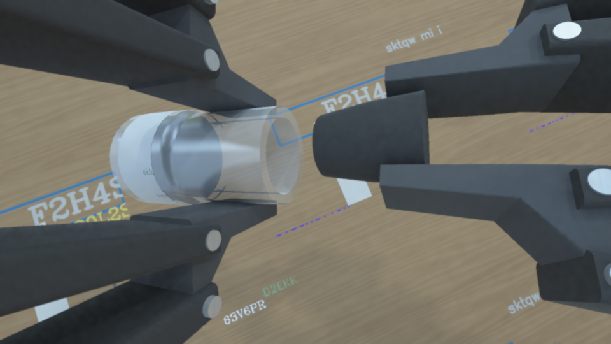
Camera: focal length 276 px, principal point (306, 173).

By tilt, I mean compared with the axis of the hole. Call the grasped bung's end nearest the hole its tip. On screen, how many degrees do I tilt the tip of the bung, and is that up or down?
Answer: 2°, up
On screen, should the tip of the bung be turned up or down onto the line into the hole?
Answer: up
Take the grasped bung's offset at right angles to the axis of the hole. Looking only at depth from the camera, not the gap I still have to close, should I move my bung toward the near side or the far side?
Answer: Toward the near side.
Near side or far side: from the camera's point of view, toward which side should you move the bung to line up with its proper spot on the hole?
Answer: Near side
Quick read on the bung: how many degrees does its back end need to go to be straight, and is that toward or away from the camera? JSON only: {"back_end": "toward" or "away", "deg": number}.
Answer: {"back_end": "away", "deg": 6}
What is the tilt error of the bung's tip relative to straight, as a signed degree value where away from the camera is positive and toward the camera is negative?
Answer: +6°
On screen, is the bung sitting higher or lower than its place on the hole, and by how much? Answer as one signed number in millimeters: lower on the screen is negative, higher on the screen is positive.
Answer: +2.7 mm
